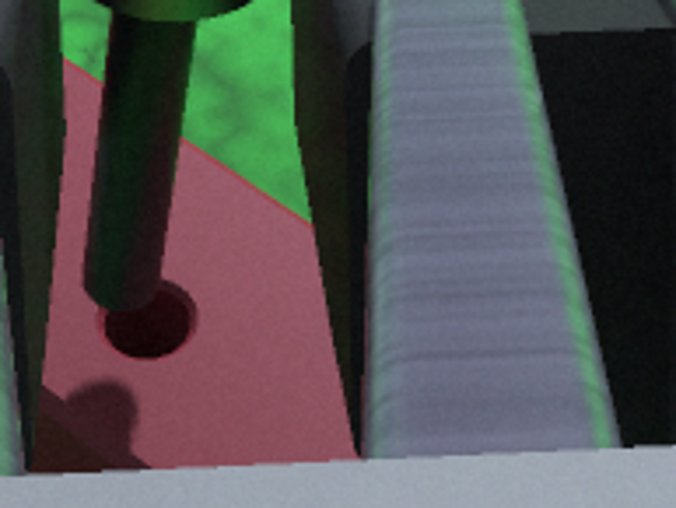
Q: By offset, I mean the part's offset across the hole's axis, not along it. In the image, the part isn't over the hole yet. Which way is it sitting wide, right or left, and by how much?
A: Left, 1.9 mm

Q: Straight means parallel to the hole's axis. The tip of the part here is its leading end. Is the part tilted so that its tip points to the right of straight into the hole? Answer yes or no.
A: no

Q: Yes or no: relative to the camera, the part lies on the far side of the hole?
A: No
